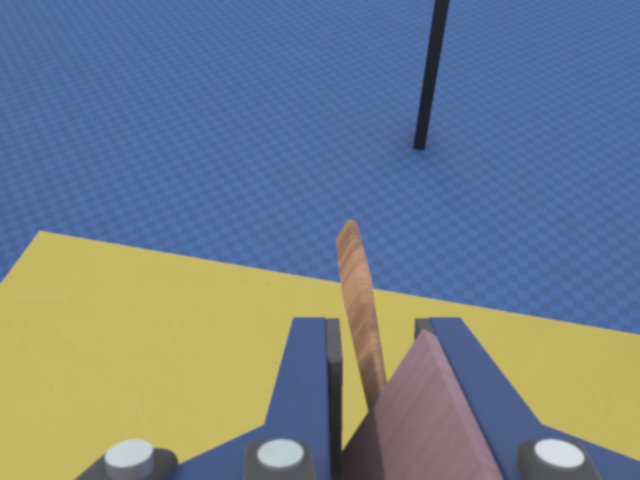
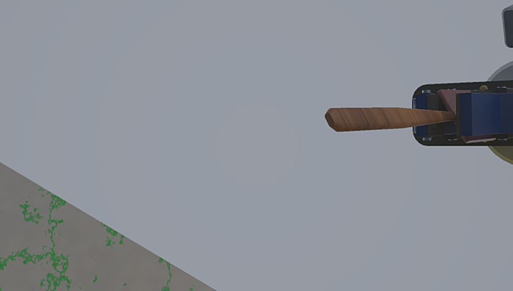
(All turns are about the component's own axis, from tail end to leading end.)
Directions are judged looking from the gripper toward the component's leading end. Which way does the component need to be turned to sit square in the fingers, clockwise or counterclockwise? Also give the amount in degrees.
Counterclockwise, 29.7 degrees
